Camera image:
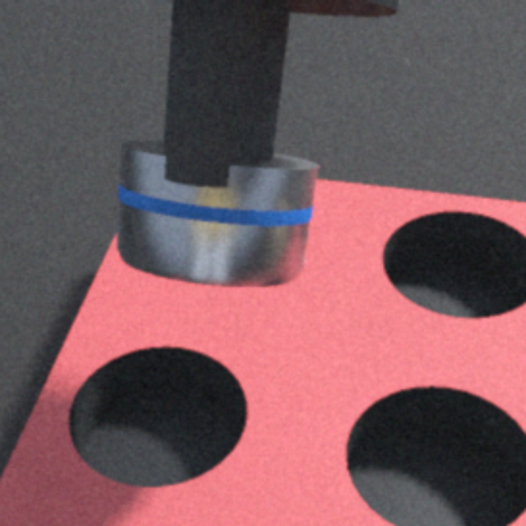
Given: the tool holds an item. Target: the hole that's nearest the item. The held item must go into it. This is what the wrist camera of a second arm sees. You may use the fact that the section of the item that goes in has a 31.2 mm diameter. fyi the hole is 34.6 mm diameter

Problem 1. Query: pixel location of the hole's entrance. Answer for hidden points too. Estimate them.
(158, 412)

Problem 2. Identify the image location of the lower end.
(210, 264)

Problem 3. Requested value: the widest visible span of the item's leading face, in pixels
178 px

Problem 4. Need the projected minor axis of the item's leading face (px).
38 px

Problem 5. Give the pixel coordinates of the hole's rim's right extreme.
(247, 401)

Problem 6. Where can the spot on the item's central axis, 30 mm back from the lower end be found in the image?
(229, 66)

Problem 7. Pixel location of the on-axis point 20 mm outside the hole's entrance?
(145, 340)

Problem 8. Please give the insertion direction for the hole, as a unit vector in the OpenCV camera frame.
[0.04, 0.58, 0.82]

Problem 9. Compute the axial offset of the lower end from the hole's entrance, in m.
0.0304 m

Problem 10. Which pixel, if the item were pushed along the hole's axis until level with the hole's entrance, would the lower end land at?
(218, 383)

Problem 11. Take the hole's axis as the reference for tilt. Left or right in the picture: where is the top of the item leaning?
Right

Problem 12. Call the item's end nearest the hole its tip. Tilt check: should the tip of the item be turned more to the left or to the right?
right

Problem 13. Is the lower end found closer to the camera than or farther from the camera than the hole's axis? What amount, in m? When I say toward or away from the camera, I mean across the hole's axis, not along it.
farther, 0.0054 m

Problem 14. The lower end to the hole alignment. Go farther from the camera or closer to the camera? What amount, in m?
closer, 0.0054 m

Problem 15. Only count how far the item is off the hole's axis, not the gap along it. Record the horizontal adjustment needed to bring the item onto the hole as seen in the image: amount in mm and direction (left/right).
12.4 mm left

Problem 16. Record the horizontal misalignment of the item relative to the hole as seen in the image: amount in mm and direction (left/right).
12.4 mm right

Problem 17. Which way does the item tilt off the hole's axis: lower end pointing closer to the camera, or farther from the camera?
closer
